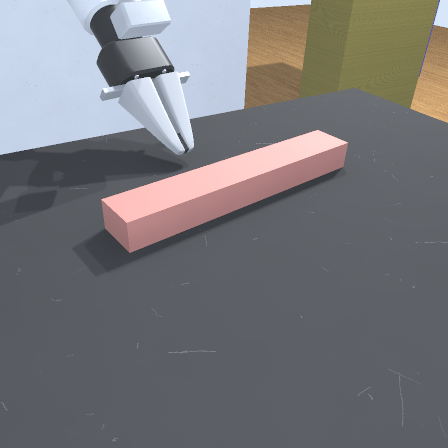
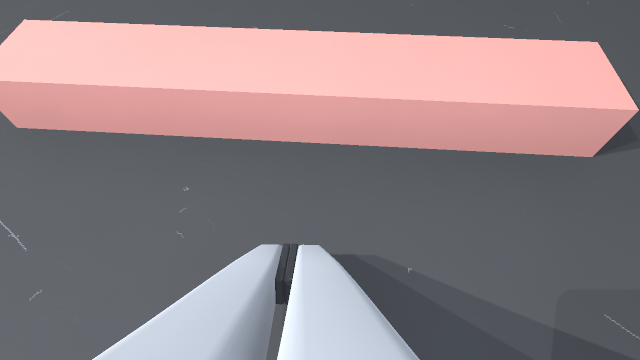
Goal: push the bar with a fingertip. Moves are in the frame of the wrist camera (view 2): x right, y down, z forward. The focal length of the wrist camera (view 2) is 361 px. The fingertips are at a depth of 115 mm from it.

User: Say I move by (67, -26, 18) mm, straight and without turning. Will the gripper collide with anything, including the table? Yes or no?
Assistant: No

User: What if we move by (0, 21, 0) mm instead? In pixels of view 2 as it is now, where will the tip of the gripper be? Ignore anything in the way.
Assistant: (290, 318)
